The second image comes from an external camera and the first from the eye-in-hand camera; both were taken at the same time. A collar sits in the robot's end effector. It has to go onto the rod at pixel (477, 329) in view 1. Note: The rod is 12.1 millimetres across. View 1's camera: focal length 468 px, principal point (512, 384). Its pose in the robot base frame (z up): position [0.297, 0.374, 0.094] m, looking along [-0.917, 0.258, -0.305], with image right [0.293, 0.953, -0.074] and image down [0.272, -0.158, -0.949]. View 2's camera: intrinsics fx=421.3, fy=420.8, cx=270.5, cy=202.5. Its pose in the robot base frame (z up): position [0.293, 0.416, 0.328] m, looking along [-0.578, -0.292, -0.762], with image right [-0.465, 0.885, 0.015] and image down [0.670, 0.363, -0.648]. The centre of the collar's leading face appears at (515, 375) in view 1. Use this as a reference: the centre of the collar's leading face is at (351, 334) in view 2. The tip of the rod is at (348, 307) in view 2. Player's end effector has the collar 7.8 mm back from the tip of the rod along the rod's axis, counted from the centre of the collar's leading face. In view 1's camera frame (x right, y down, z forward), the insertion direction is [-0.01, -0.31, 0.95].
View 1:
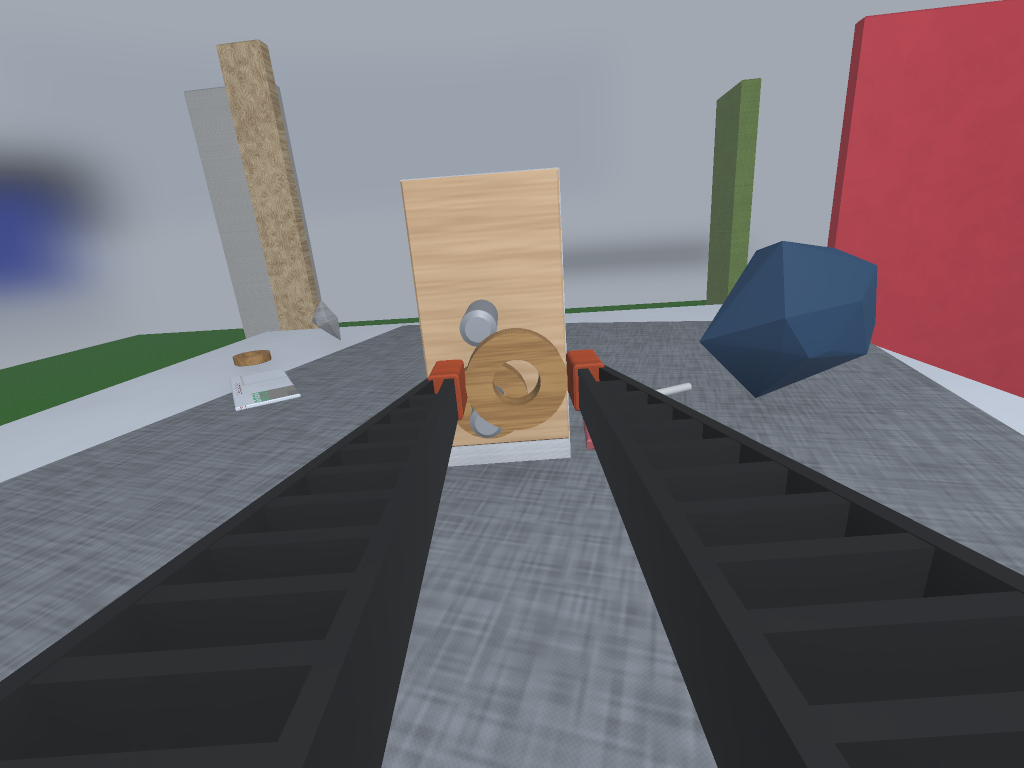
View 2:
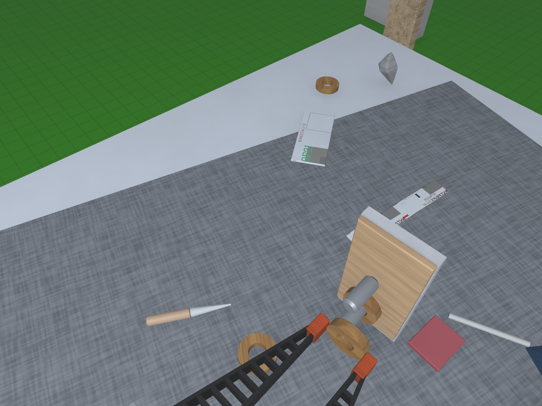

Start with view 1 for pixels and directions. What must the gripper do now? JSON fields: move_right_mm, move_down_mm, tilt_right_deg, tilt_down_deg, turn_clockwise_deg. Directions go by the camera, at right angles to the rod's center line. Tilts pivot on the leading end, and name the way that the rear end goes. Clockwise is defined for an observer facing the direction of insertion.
{"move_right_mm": -11.9, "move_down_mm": -13.1, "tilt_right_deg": -1, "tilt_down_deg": 0, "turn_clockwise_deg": 0}
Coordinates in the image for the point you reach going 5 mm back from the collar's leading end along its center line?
(516, 380)
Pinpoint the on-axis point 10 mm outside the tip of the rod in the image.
(476, 336)
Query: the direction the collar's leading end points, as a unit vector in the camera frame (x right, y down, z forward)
[-0.04, -0.31, 0.95]
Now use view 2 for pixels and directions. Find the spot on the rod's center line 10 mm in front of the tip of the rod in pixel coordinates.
(339, 317)
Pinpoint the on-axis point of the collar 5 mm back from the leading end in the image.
(346, 339)
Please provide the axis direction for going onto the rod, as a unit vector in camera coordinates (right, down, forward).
[0.70, -0.54, 0.47]
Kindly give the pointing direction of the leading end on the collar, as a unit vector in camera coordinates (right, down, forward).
[0.68, -0.56, 0.48]
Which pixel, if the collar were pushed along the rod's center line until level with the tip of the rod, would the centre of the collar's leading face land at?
(357, 326)
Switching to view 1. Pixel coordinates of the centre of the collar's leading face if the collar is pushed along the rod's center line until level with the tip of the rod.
(515, 369)
